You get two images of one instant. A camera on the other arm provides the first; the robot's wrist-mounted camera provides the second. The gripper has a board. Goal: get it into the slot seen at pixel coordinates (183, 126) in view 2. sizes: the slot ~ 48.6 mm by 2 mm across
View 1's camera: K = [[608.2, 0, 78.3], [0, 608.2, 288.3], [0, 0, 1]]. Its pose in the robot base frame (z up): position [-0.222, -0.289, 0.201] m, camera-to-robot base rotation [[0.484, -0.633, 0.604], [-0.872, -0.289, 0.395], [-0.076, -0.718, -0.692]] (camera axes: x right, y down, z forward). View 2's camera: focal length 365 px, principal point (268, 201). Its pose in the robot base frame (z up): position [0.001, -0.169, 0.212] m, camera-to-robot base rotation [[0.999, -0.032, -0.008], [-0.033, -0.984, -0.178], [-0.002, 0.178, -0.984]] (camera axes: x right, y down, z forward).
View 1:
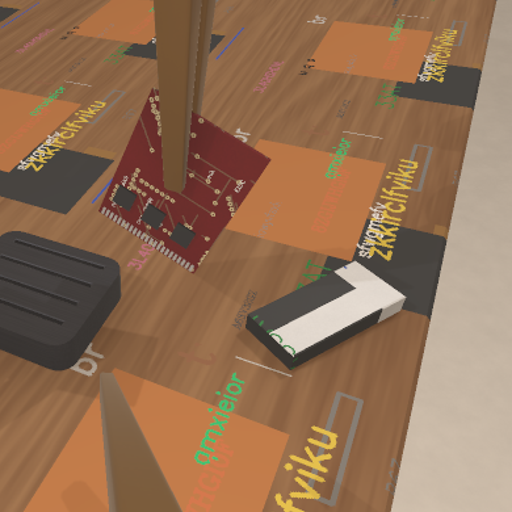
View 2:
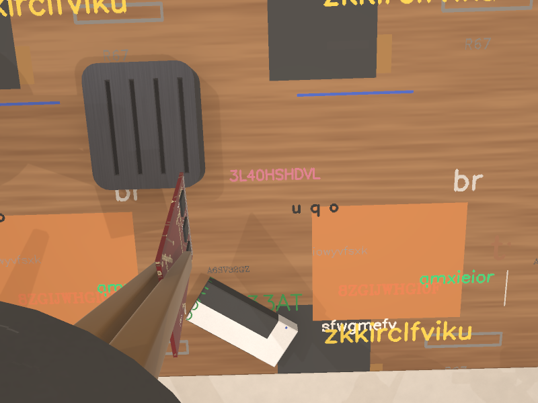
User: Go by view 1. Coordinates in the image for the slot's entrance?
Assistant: (57, 253)
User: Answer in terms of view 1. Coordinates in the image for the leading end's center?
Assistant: (146, 241)
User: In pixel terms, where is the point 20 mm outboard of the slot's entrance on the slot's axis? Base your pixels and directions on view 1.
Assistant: (53, 219)
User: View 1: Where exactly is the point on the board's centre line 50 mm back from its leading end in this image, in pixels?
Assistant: (196, 149)
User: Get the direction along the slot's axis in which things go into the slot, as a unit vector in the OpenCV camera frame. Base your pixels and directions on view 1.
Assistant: [0.08, 0.72, 0.69]
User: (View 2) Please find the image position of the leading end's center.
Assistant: (186, 215)
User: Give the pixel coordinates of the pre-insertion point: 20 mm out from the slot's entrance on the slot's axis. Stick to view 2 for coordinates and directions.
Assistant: (173, 125)
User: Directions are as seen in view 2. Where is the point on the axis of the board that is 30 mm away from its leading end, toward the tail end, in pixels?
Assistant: (179, 255)
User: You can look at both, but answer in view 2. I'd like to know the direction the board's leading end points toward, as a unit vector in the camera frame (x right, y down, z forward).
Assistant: [-0.08, -0.52, 0.85]
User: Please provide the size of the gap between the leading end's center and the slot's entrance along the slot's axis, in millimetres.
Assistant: 19.6 mm
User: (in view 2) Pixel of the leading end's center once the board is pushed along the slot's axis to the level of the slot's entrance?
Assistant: (194, 208)
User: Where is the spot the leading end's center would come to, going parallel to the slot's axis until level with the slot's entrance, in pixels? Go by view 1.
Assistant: (146, 275)
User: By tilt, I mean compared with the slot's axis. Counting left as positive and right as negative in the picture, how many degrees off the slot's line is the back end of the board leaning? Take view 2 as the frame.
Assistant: -5°
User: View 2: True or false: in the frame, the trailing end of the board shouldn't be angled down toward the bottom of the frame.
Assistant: True
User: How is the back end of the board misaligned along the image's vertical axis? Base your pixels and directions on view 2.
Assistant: Tilted down
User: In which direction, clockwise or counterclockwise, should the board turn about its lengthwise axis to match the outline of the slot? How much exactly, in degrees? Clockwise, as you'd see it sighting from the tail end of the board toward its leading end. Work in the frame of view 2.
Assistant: counterclockwise, 2 deg
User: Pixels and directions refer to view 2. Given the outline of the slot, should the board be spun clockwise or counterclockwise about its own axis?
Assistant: counterclockwise
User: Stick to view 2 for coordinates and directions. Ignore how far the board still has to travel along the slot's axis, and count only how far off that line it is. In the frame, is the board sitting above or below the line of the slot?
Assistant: Below
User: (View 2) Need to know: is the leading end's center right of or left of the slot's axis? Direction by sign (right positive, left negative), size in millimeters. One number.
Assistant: 4.6
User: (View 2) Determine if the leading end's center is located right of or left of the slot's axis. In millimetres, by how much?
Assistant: right, 4.6 mm
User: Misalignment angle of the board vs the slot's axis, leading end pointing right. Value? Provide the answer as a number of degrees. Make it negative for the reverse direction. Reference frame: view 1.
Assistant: -21
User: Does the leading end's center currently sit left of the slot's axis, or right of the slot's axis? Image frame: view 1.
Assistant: right
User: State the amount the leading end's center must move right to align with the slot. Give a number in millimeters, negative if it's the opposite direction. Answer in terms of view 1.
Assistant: -39.5
